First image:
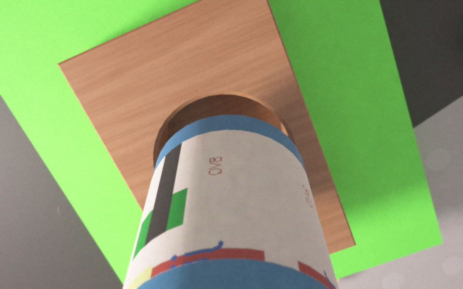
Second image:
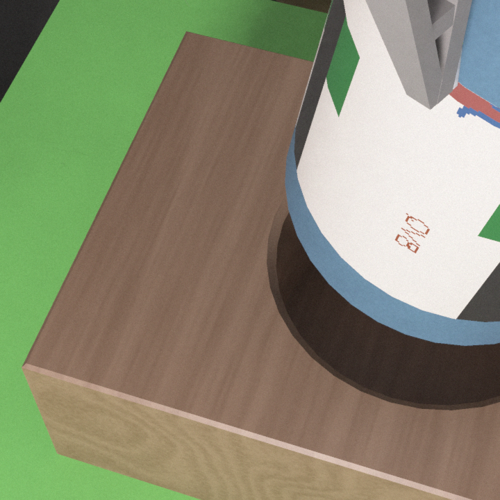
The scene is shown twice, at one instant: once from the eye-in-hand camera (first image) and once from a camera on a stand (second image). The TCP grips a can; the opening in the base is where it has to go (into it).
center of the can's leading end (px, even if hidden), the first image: [229, 177]
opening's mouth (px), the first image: [225, 161]
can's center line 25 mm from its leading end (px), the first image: [230, 216]
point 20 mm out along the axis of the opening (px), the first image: [225, 179]
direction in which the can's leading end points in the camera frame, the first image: [-0.01, -0.53, 0.85]
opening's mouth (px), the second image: [432, 258]
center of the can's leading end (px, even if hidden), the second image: [446, 194]
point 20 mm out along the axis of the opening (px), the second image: [444, 204]
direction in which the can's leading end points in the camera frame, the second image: [-0.12, 0.42, 0.90]
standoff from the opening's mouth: 20.6 mm
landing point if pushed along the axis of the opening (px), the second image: [433, 249]
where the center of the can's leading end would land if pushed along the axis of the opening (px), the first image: [229, 159]
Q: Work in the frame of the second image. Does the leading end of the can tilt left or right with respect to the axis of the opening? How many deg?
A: 9° left
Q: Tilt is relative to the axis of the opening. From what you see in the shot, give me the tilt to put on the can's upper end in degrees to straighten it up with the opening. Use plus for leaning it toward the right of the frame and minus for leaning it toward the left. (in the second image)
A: -9°
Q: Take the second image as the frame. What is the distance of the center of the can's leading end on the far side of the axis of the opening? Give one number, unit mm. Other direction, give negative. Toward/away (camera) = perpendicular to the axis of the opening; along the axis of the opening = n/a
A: 2.2
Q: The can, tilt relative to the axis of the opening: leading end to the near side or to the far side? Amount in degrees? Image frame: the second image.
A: 5° to the far side
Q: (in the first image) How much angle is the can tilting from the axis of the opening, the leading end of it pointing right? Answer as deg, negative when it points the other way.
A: 1
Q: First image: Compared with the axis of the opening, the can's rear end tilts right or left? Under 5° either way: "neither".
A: neither
